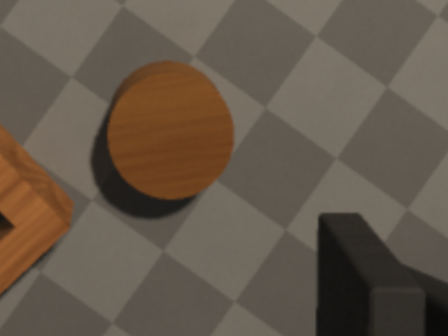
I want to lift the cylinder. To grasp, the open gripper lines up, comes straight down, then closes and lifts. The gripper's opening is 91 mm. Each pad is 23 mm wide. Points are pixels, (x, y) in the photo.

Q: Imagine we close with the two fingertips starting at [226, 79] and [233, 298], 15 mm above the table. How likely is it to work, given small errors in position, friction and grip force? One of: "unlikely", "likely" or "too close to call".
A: unlikely
